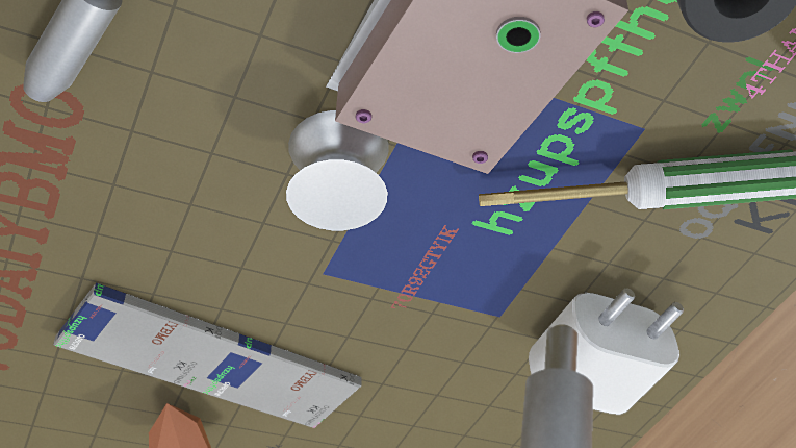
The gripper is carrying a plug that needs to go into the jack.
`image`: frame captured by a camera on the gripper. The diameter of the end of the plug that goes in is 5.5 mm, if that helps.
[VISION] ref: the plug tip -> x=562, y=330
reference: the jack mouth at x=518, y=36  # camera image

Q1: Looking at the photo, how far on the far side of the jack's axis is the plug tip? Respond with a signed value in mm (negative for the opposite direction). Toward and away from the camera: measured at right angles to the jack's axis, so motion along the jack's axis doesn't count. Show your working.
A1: Tip at x=562, y=330, jack at x=518, y=36
Gap along the axis ≈ 79.5 mm
Pushed straight in, it lands at x=534, y=31
Its miss has a component of 4.1 px towards the camera
Scale that way ≈ 3.25 px/mm
Offset = 4.1 / 3.25 = 1.3 mm
So: -1.3
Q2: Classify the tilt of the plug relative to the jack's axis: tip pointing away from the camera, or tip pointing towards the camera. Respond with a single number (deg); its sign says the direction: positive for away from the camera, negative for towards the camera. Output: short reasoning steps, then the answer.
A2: If it were straight, the plug would be seen about 59° from end-on
It's seen about 57° from end-on
Its back end leans 59 - 57 = 2° towards the camera, so its tip points away from the camera
So: 2
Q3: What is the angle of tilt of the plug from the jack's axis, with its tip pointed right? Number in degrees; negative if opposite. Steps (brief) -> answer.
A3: Tip at x=562, y=330
20 mm back along its center line: x=556, y=435
If it were straight, that would be at x=572, y=437
The difference has a component of 16.0 px left
At about 6.15 px/mm, that's 16.0 / 6.15 = 2.6 mm
Its back end leans asin(2.6 / 20) = 7° that way, so its tip points right
So: 7
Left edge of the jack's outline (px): x=505, y=37
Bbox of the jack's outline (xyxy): [506, 27, 530, 45]
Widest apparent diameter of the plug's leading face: 22 px
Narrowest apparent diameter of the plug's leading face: 12 px
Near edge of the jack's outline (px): x=517, y=27
